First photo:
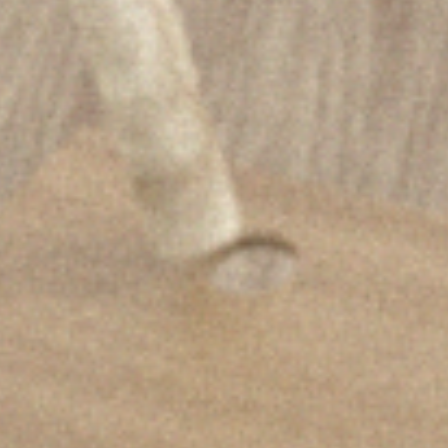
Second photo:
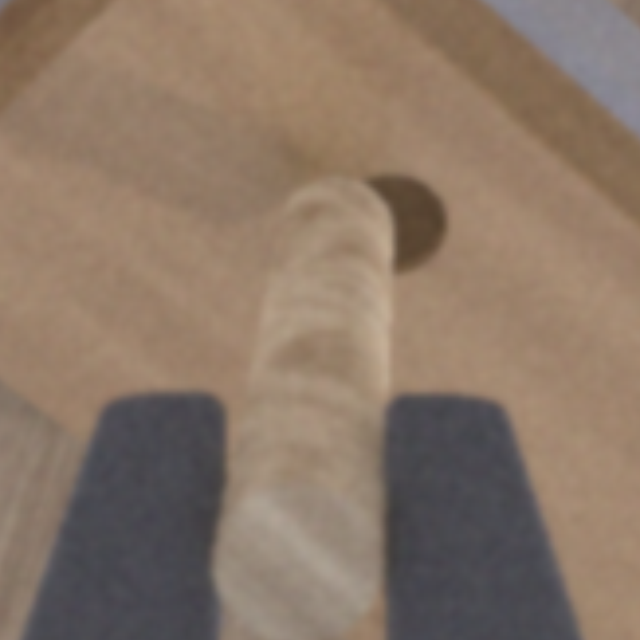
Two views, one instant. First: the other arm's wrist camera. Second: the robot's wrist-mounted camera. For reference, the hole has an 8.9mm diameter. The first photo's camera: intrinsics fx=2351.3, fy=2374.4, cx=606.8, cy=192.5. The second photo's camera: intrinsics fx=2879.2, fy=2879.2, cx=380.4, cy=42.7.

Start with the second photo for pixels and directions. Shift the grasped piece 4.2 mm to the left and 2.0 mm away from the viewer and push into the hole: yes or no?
No. That move goes the wrong way. Tilt the grasped piece's tail end 3° to the right and 16° away from the viewer, pivoting on its leading end. Move the grasped piece 4.2 mm to the right and 2.0 mm away from the viewer. Then guide it straight in.
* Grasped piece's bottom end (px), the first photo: (197, 235)
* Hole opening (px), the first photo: (251, 264)
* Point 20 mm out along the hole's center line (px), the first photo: (217, 92)
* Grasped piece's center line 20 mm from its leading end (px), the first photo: (133, 39)
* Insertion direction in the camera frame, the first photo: [0.06, 0.78, 0.62]
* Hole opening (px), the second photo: (390, 225)
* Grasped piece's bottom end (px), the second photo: (336, 232)
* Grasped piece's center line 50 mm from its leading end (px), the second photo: (313, 428)
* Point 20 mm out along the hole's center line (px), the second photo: (409, 361)
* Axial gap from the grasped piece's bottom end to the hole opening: 3.7 mm
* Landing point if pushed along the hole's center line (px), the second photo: (333, 209)
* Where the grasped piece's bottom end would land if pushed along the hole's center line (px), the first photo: (203, 266)
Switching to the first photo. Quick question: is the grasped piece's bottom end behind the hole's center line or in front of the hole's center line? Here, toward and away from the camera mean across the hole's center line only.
Behind
